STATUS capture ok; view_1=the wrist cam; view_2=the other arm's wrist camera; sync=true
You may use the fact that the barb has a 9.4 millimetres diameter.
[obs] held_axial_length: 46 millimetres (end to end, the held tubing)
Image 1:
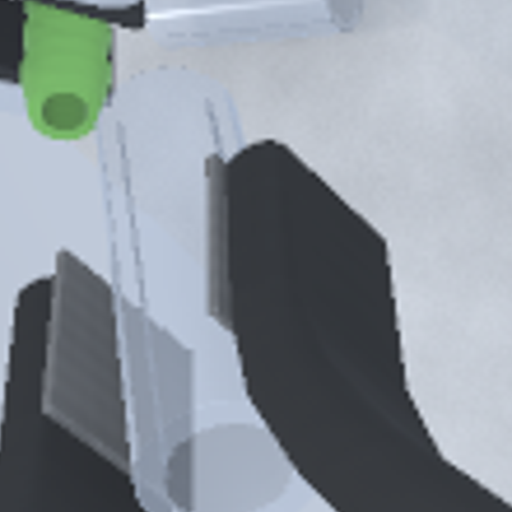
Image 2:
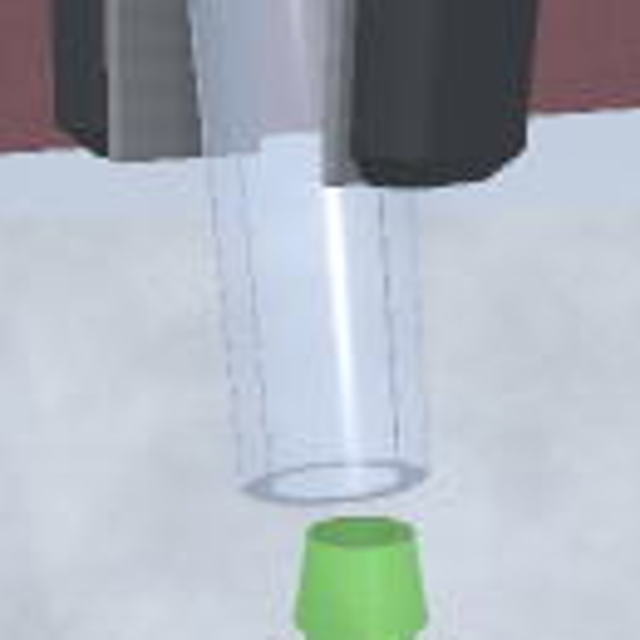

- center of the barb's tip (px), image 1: x=64, y=111
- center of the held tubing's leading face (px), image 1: x=167, y=126
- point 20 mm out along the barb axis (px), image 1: x=60, y=247
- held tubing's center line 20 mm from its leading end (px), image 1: x=190, y=254
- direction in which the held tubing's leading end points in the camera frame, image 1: [-0.11, -0.49, 0.86]
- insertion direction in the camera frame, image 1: [-0.05, -0.54, 0.84]
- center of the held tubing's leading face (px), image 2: x=335, y=481
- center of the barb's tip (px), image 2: x=360, y=531
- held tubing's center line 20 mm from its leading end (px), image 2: x=312, y=202
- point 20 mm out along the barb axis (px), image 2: x=360, y=226
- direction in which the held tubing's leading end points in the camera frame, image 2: [0.08, 0.95, 0.30]
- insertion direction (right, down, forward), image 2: [0.01, 0.94, 0.35]
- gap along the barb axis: 0.7 mm
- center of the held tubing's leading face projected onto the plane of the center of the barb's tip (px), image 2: x=335, y=490
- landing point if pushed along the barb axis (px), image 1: x=167, y=122

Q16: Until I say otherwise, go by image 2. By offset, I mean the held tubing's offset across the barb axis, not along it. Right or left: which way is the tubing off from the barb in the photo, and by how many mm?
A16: Left, 1.8 mm

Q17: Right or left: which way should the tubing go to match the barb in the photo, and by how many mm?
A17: Right, 1.8 mm

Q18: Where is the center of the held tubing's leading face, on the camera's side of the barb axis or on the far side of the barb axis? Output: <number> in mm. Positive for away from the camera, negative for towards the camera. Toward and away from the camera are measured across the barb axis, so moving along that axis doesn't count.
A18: +10.1

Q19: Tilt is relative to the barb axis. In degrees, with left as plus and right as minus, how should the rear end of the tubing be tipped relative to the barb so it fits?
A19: -4°

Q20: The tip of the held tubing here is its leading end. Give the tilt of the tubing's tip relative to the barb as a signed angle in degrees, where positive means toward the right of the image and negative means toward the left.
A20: +4°

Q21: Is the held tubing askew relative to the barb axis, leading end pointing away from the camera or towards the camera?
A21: towards

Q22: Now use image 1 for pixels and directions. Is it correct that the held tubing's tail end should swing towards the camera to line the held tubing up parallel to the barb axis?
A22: no

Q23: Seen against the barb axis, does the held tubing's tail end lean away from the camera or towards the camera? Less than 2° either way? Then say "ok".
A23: towards
